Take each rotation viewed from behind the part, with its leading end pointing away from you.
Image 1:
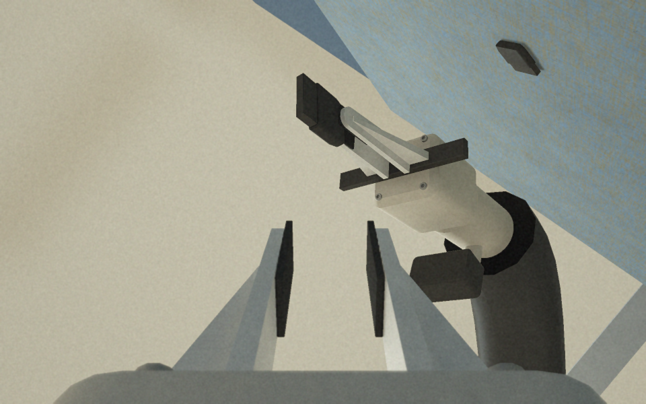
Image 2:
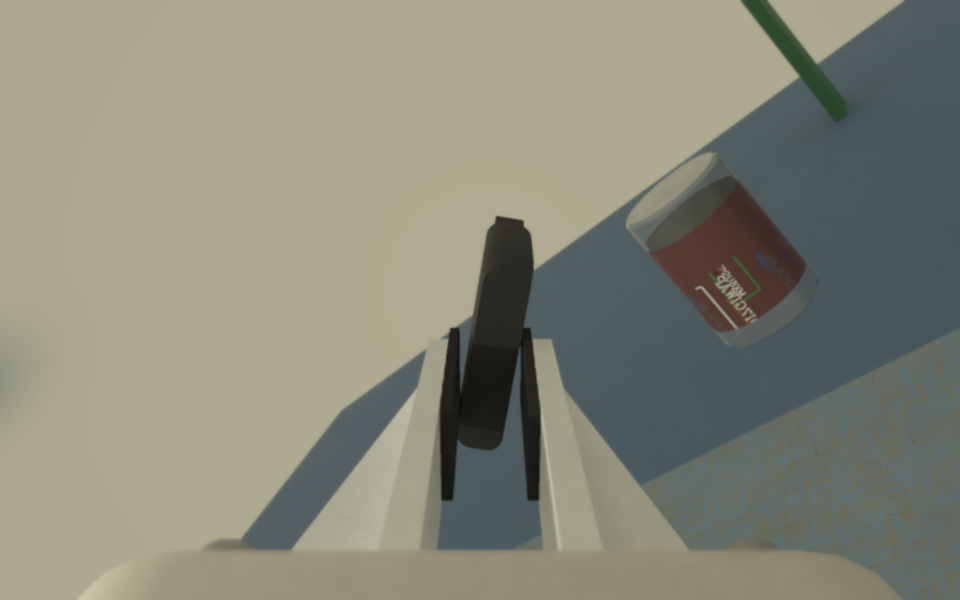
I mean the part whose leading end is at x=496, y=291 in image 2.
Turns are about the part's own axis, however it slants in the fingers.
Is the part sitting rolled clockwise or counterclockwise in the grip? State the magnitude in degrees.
9 degrees clockwise
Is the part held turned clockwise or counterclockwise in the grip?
Clockwise
